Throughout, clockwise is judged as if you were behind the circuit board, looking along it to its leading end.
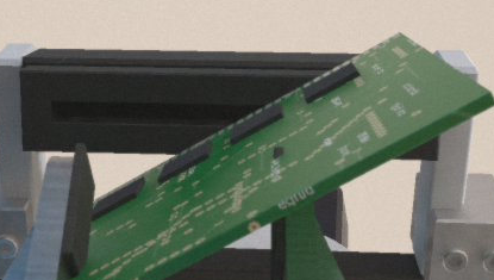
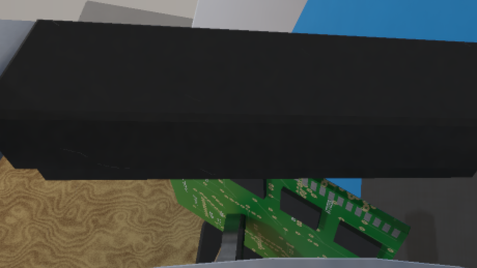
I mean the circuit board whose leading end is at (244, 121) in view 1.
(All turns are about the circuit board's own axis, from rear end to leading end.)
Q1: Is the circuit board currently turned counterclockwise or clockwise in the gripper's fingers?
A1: counterclockwise
